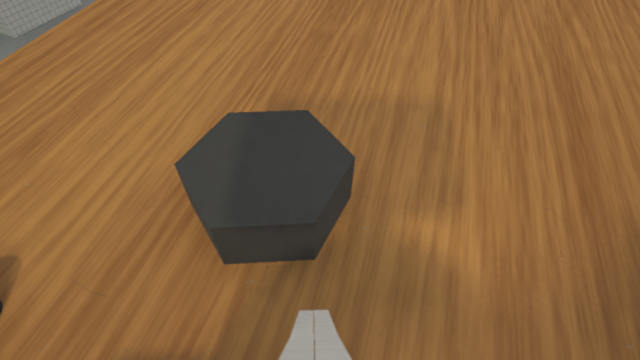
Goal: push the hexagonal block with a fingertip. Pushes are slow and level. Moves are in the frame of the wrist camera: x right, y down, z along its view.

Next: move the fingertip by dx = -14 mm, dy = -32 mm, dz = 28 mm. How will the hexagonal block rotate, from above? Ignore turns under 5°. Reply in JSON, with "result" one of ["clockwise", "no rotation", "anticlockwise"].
{"result": "no rotation"}

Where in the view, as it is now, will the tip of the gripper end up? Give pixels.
(275, 204)

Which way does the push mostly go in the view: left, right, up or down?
up

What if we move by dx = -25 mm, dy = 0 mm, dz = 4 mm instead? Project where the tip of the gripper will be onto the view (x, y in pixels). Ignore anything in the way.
(225, 324)
